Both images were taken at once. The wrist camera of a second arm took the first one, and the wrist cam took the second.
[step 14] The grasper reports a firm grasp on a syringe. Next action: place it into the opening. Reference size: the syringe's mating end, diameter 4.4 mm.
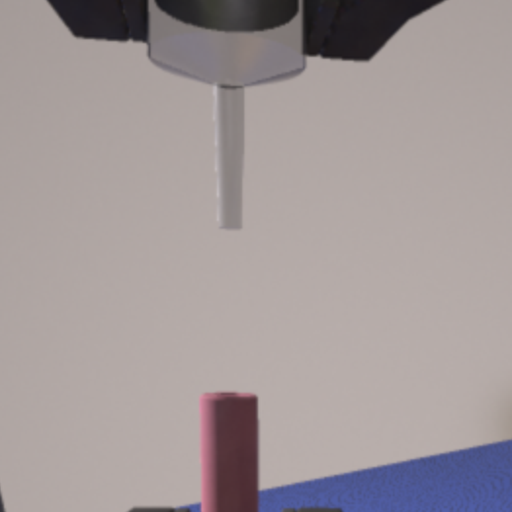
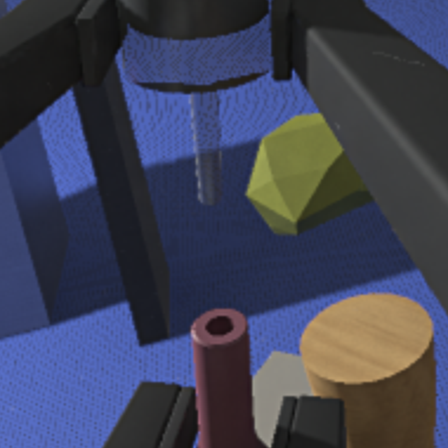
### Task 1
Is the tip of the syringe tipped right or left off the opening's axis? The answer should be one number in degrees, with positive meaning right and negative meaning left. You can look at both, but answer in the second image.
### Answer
+0.1

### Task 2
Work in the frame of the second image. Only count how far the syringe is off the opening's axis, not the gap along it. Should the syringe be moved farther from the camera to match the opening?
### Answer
Yes

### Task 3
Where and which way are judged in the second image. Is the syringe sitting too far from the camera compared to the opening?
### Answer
No
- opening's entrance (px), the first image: (229, 394)
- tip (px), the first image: (230, 227)
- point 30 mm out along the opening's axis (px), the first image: (226, 197)
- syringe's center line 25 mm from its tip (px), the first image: (227, 45)
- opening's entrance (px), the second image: (220, 325)
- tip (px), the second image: (211, 198)
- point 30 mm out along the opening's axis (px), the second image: (208, 161)
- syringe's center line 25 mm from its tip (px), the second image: (200, 47)
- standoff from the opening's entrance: 25.2 mm
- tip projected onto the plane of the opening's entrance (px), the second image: (220, 337)
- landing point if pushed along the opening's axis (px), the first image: (232, 396)

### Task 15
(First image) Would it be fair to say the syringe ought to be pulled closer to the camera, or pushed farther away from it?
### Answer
pushed

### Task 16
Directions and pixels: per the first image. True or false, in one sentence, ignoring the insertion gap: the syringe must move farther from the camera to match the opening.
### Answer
True, it must move farther from the camera.
